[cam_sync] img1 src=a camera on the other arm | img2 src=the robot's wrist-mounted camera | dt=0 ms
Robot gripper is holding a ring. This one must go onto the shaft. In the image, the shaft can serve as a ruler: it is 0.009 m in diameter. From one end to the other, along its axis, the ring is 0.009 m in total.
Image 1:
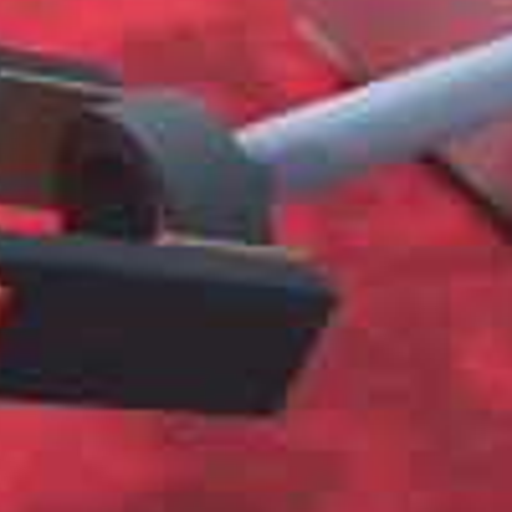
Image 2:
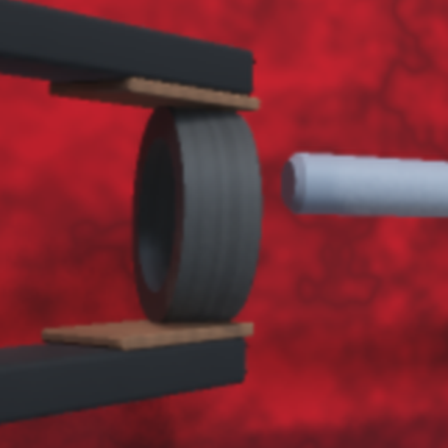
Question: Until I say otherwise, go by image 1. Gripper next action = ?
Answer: It's lined up and straight, so slide it straight on.
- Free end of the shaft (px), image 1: (241, 173)
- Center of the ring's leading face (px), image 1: (203, 220)
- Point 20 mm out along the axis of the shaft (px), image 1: (81, 230)
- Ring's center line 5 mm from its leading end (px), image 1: (163, 234)
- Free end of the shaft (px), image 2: (287, 183)
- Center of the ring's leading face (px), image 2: (229, 216)
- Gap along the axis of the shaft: 8.1 mm
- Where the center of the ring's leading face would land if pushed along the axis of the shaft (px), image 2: (287, 217)
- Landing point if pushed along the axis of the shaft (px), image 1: (267, 196)

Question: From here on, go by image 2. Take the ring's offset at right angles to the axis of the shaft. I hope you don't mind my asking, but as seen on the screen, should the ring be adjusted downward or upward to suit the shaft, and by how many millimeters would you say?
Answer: Upward, 5.1 mm

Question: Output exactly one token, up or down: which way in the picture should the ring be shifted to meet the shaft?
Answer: up
